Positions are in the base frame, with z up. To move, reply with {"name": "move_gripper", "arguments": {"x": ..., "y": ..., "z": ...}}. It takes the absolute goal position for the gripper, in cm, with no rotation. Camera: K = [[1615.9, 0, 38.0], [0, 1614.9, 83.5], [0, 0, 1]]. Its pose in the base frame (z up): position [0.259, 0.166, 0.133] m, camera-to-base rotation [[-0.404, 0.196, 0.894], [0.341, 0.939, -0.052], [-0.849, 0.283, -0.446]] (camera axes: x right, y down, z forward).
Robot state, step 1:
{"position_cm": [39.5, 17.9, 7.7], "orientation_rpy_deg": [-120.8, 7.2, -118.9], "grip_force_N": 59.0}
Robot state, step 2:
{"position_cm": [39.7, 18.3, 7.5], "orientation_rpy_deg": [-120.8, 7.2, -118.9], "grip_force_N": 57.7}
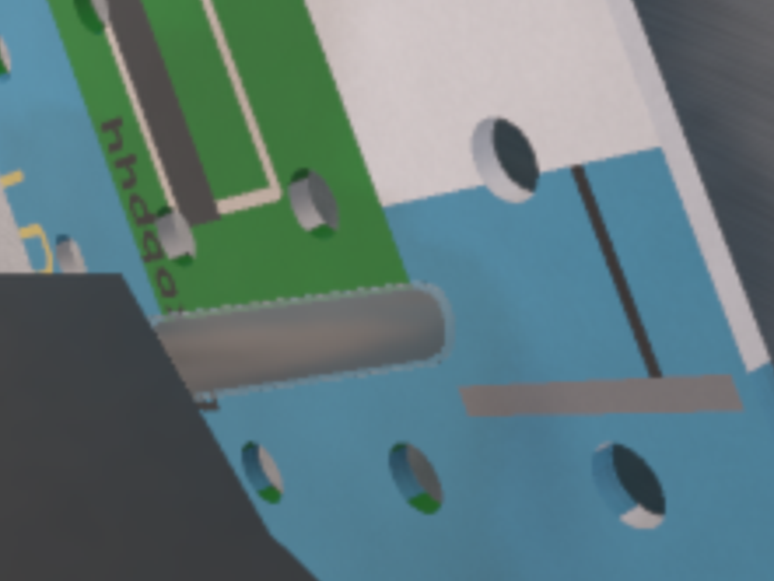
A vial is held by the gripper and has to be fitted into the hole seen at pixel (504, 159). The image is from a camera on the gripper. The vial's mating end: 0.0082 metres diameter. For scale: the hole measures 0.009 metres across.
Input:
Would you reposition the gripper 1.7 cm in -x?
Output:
{"name": "move_gripper", "arguments": {"x": 38.0, "y": 18.3, "z": 7.5}}
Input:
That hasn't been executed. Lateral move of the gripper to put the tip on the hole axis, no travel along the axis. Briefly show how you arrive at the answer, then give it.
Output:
Now at [39.7, 18.3, 7.5]
Move by [-0.4, -1.3, 0.0]
x: 39.7 - 0.4 = 39.3
y: 18.3 - 1.3 = 17.0
z: 7.5 + 0.0 = 7.5
Answer: {"name": "move_gripper", "arguments": {"x": 39.3, "y": 17.0, "z": 7.5}}
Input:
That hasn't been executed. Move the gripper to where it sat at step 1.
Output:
{"name": "move_gripper", "arguments": {"x": 39.5, "y": 17.9, "z": 7.7}}
